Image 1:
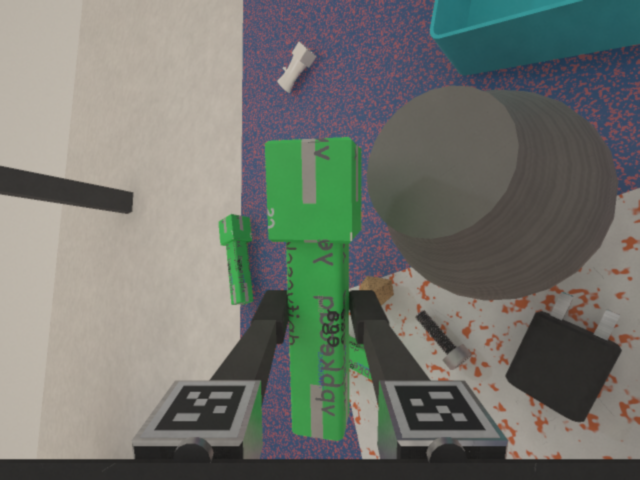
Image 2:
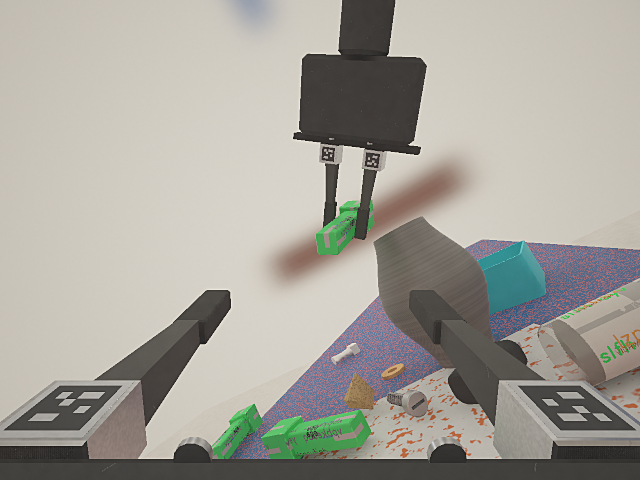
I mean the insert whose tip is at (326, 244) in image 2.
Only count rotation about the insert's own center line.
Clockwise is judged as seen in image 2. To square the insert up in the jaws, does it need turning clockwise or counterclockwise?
clockwise
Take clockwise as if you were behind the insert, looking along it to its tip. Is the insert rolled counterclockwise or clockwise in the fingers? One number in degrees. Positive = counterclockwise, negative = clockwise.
-13
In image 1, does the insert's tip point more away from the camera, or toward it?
away
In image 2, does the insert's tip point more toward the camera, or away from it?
toward
